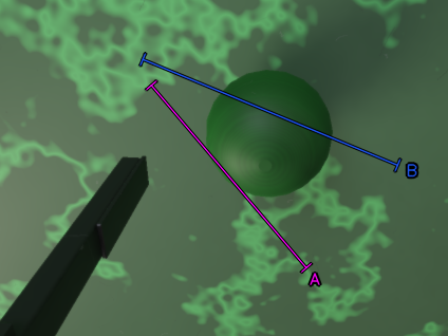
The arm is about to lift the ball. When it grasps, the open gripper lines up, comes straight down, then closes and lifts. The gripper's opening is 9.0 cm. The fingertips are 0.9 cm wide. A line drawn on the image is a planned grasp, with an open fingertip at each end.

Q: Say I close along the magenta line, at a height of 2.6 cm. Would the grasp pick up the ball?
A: No.
